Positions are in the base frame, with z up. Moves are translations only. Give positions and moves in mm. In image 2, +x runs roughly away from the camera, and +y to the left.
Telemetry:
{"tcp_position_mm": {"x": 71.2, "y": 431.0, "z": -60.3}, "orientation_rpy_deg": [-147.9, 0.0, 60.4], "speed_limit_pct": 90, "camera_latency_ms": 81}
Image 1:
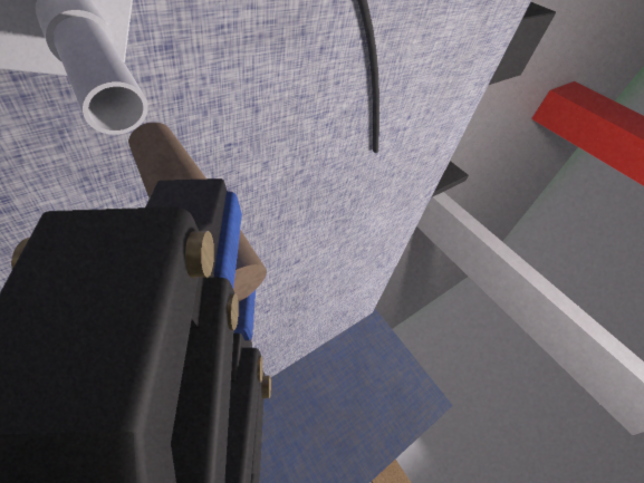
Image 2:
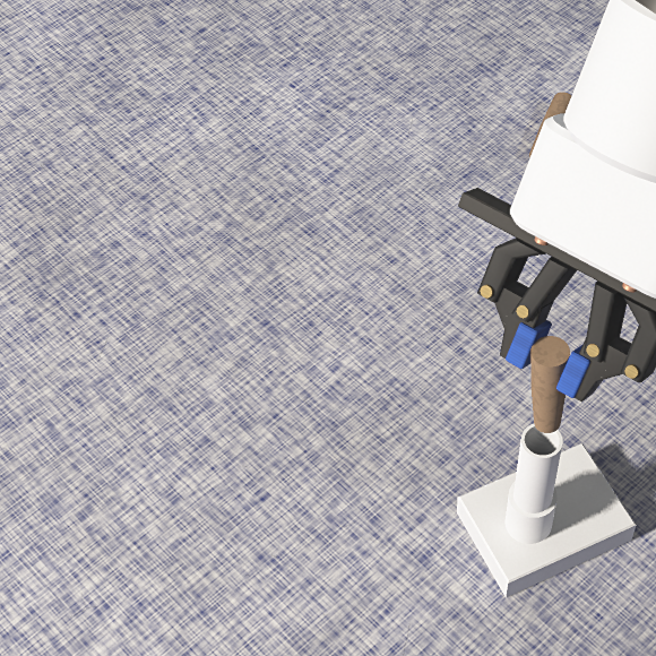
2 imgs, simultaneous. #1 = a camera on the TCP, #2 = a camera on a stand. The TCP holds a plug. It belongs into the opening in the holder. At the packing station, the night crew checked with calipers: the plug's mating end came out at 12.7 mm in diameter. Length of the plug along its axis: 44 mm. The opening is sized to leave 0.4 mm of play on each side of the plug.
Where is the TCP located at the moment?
{"x": 71.2, "y": 431.0, "z": -60.3}

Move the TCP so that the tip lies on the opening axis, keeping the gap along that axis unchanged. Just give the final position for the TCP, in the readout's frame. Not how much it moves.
{"x": 75.8, "y": 431.5, "z": -60.3}
